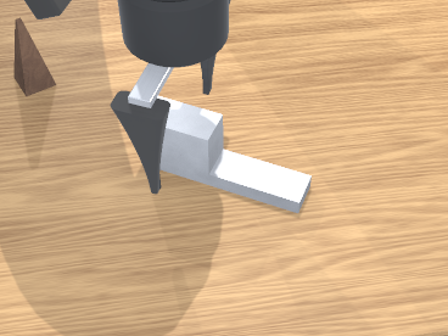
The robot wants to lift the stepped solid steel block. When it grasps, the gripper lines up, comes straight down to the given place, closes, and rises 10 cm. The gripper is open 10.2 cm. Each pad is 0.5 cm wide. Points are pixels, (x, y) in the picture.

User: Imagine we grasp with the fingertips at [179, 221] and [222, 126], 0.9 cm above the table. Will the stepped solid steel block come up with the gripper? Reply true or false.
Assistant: true
